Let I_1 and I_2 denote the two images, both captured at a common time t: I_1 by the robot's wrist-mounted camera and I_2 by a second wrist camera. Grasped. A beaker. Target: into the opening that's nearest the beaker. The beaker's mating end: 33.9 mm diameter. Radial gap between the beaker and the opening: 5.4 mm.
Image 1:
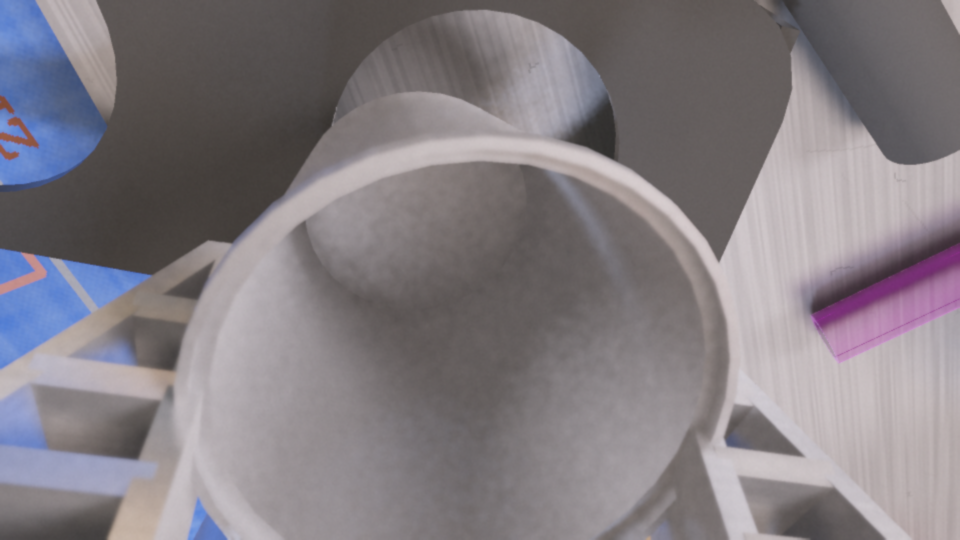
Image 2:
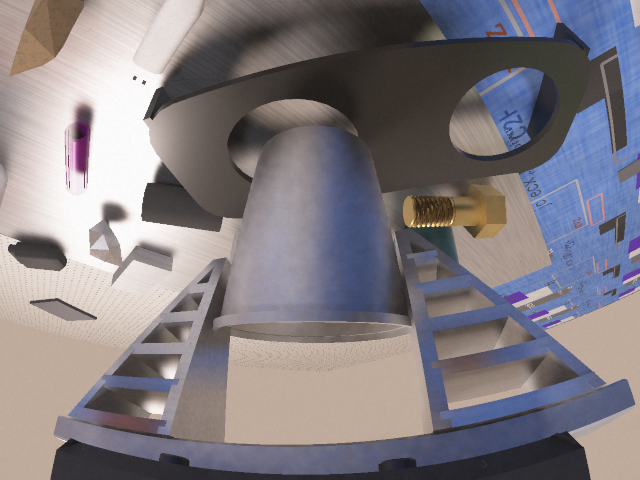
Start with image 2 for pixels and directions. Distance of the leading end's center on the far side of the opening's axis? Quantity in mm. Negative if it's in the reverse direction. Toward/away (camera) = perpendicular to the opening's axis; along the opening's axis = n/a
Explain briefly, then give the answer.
Image 2: leading end at (315, 162), opening at (293, 152)
Image 1: leading end at (417, 208), opening at (475, 158)
Let g be the gap along the axis, d the offset away from image 2's camera, and s the offset to the right in image 2
s ≈ 6.8 mm
In image 2 it looks 3.4 mm out along the axis: 0.72 g + 0.7 d - 0.03 s = 3.4
In image 1 it looks 6.4 mm out along the axis: 0.38 g - 0.8 d - 0.46 s = 6.4
Solving: g = 11.3 mm, d = -6.5 mm
=> -6.5
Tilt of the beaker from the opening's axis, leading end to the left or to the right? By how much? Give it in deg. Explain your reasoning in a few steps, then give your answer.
Leading end at (315, 162)
50 mm back along its center line: (315, 333)
If it were straight, that would be at (331, 327)
The difference has a component of 15.8 px to the left
At about 4.2 px/mm, that's 15.8 / 4.2 = 3.8 mm
Its back end leans asin(3.8 / 50) = 4° that way, so its leading end points to the right
=> right, 4°
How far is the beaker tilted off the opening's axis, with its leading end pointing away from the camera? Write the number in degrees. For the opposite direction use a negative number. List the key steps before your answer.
If it were straight, the beaker would be seen about 48° from end-on
It's seen about 55° from end-on
Its back end leans 55 - 48 = 7° further from the camera, so its leading end points nearer to the camera
=> -7
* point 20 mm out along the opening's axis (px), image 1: (481, 215)
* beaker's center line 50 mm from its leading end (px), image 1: (471, 408)
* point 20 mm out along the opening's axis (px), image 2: (295, 199)
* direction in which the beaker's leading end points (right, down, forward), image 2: [0.00, -0.93, 0.37]
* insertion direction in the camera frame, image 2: [-0.08, -0.87, 0.49]
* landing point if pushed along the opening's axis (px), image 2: (313, 136)
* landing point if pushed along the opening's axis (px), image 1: (419, 177)
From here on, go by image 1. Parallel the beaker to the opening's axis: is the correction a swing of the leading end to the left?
no
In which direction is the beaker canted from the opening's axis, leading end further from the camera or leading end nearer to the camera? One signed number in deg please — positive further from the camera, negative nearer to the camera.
5
